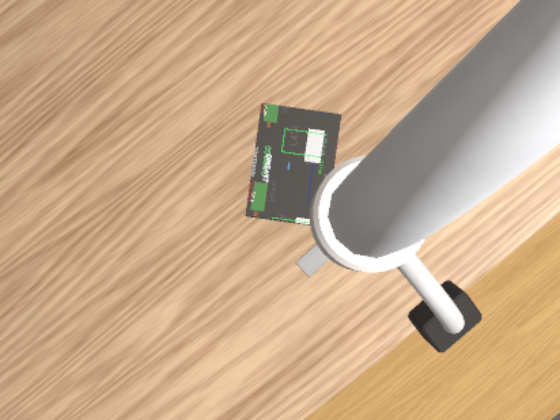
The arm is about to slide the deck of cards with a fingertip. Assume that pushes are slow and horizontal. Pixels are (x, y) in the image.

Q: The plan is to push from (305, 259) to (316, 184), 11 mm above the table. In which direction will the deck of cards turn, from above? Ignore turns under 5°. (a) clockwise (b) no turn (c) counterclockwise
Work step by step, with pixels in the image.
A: In the image, it goes mostly up.
The center of mass is at (293, 165).
The push's line passes right of the center of mass.
Pushing up, right of the center of mass, turns it counterclockwise.
Answer: c
